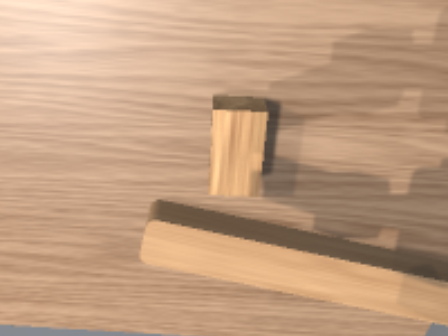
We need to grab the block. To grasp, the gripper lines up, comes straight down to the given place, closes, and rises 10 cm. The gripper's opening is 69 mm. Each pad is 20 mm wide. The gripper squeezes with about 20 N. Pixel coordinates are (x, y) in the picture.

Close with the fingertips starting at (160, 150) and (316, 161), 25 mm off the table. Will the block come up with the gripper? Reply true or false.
false
